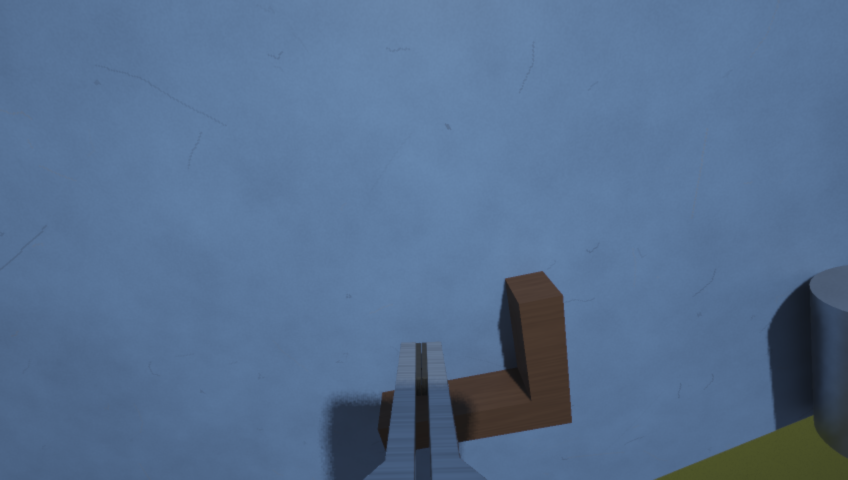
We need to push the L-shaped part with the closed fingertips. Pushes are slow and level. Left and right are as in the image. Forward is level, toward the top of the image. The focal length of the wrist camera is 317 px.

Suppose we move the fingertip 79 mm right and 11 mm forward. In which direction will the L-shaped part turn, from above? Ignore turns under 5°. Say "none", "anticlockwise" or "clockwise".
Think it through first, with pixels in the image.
The push goes from (421, 350) to (603, 328).
In the image, it goes mostly right.
The center of mass is at (494, 382). Projected to the push's height, it's at (496, 389).
The push's line passes above the center of mass.
Pushing right, above the center of mass, turns it clockwise.
Answer: clockwise
